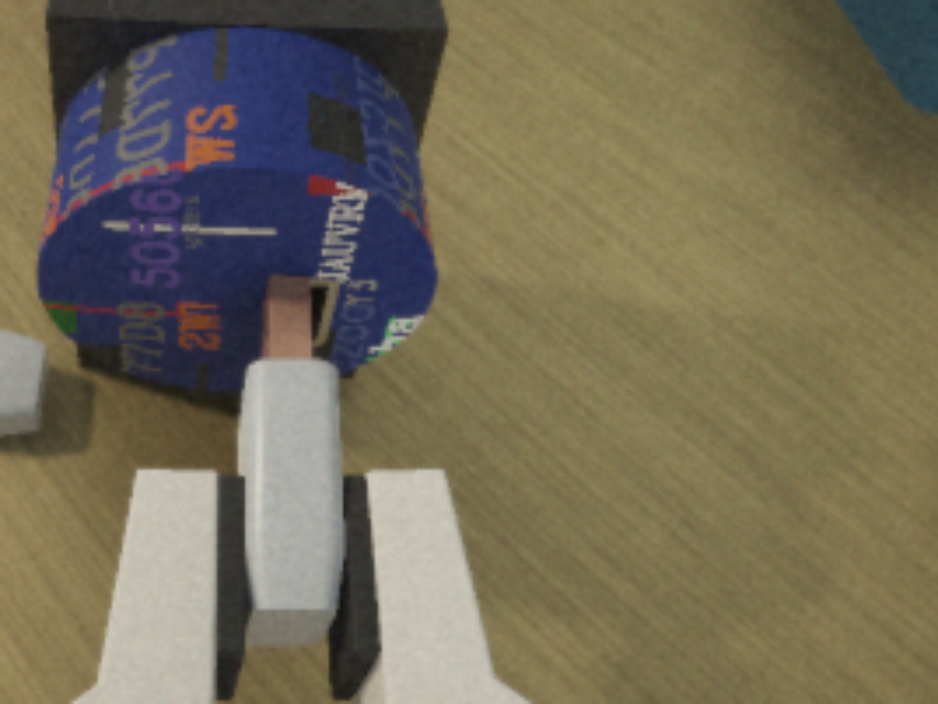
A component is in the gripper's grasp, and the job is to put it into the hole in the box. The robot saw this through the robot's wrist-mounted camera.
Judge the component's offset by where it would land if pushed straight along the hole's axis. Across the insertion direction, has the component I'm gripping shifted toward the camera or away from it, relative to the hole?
It has shifted toward the camera.

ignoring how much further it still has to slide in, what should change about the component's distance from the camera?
make it farther

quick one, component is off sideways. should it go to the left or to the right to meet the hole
to the right
